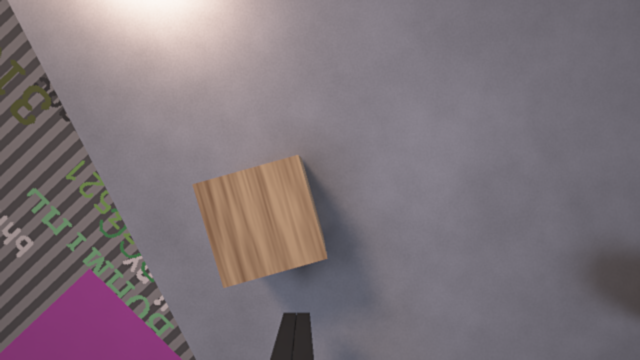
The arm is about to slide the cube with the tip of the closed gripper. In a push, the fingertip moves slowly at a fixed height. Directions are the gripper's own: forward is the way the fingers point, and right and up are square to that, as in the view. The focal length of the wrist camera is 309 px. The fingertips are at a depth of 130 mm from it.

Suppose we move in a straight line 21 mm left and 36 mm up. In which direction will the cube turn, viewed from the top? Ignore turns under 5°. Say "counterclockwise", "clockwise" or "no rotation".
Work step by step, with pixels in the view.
The push goes from [296, 323] to [247, 238].
In the view, it goes mostly up.
The center of mass is at [268, 213]. Projected to the push's height, it's at [264, 217].
The push's line passes left of the center of mass.
Pushing up, left of the center of mass, turns it clockwise.
Answer: clockwise

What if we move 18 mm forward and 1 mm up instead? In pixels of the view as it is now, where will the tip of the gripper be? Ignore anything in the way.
[298, 302]

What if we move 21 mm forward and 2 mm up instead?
[298, 297]

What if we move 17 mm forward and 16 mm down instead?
[297, 337]

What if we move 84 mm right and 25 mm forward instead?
[463, 298]
